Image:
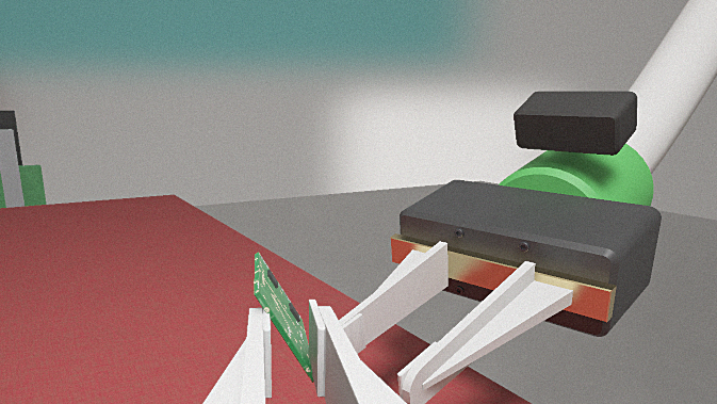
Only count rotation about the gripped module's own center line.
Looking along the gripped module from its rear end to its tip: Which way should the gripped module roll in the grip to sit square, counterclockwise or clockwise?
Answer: clockwise
